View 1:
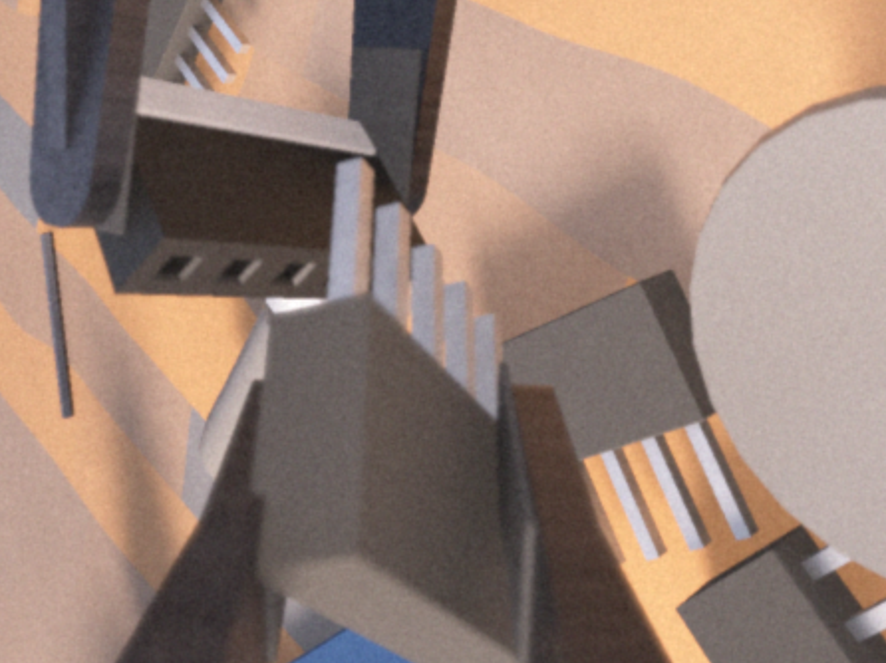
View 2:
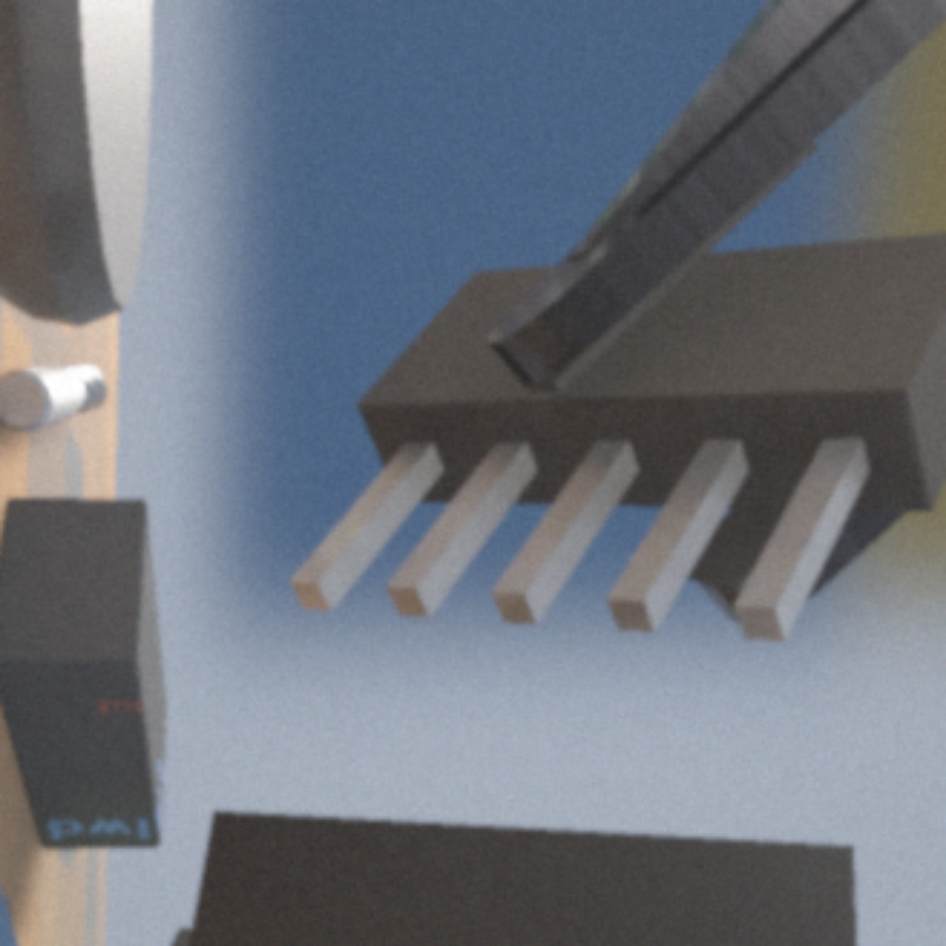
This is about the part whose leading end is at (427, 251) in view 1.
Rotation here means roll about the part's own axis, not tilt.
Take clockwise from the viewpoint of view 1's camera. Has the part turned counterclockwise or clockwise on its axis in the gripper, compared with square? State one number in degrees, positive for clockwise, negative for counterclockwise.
-26
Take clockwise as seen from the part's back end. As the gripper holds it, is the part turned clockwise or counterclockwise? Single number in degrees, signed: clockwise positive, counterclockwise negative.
-26
